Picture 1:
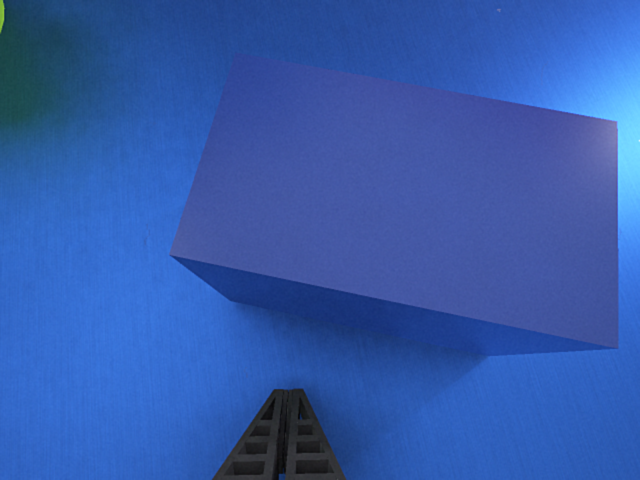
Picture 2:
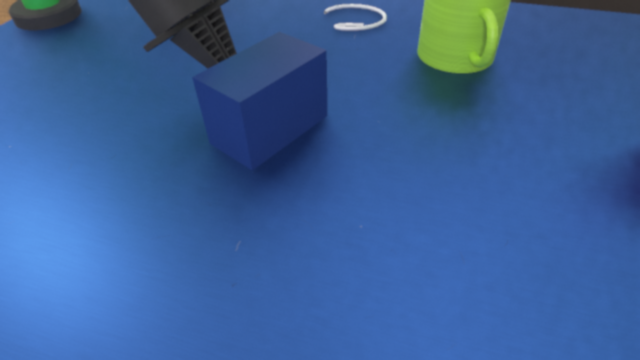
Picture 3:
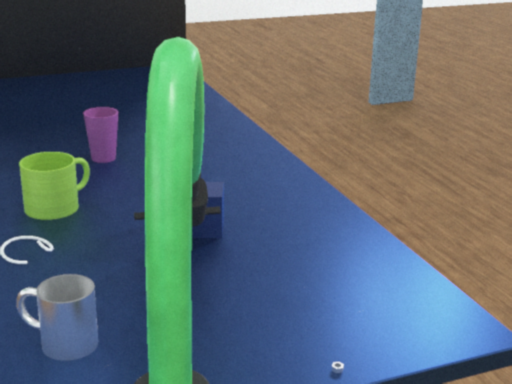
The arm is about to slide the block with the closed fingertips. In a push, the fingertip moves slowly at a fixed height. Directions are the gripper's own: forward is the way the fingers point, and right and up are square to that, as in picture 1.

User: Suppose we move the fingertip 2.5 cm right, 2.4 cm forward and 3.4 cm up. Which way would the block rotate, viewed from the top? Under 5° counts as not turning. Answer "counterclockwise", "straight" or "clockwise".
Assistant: straight

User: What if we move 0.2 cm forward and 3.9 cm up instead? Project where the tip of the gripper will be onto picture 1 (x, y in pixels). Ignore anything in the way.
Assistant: (284, 295)

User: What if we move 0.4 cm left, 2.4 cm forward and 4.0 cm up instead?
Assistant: (277, 264)
